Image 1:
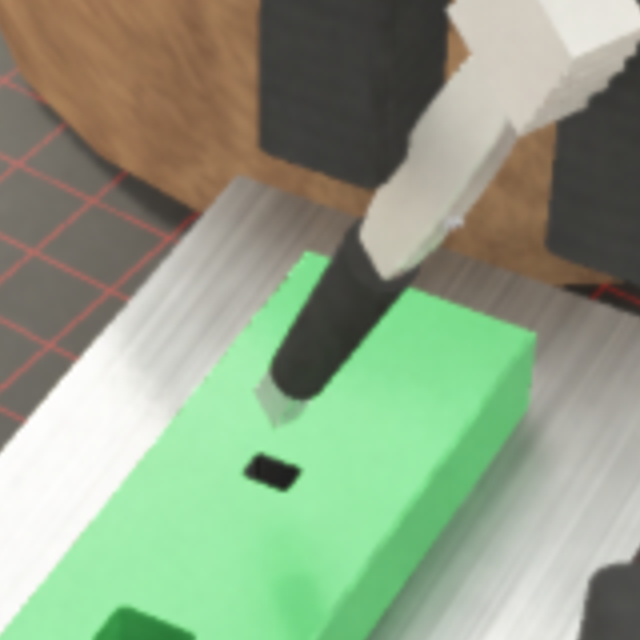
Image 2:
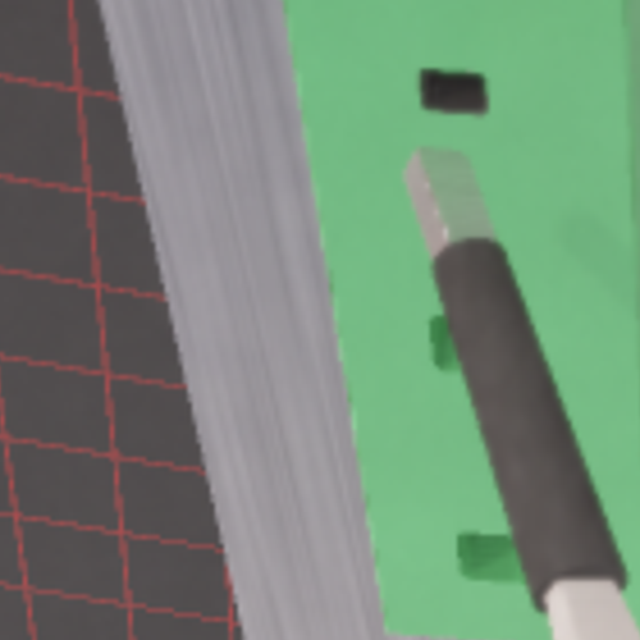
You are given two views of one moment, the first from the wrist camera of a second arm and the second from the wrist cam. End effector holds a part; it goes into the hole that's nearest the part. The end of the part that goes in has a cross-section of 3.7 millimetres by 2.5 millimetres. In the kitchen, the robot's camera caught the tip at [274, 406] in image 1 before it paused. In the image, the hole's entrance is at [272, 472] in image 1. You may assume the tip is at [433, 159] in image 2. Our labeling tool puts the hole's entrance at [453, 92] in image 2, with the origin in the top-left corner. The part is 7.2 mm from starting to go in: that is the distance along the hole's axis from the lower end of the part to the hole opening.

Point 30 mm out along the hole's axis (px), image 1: [277, 187]
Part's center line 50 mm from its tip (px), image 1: [457, 147]
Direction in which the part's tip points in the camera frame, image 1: [-0.21, 0.25, 0.95]
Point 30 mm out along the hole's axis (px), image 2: [364, 404]
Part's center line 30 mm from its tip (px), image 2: [570, 560]
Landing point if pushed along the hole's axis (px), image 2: [453, 90]
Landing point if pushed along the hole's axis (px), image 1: [273, 471]

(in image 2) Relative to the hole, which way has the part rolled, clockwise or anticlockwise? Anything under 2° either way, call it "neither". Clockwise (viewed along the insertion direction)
Clockwise

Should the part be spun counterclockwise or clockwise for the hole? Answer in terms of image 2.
Counterclockwise

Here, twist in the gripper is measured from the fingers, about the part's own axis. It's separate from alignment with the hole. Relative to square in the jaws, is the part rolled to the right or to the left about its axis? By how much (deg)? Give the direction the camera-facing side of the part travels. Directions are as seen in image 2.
Right, 32.2°

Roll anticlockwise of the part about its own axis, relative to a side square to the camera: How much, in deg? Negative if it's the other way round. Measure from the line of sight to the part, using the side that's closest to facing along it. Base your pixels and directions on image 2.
-35.8

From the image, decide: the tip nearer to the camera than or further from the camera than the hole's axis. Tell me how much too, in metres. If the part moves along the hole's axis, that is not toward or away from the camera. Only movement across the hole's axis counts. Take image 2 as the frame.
Nearer, 0.0001 m

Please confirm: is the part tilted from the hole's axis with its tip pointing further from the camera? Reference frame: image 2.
No

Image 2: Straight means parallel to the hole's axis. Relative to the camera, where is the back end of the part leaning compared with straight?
Away from the camera

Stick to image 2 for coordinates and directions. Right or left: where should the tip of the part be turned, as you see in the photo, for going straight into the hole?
right

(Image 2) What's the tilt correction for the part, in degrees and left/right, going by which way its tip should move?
27.7° right

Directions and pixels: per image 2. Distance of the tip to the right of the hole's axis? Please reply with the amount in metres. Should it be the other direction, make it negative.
0.0000
